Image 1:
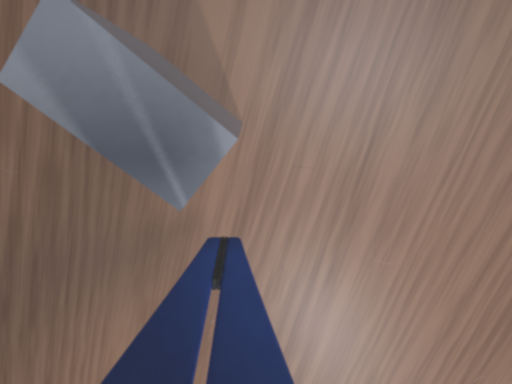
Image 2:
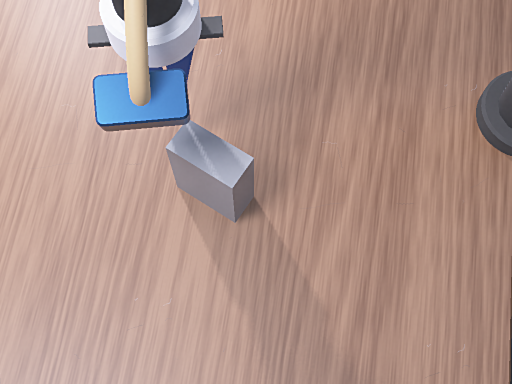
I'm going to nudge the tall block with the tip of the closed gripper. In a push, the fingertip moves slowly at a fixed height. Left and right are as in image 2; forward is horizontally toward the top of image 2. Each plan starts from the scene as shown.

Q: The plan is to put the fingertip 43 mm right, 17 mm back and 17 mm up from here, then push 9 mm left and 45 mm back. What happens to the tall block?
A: It starts to tip over.

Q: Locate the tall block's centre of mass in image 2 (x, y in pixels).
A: (212, 173)

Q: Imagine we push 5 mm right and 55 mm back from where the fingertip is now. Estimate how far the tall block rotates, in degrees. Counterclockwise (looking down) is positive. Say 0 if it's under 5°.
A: 21
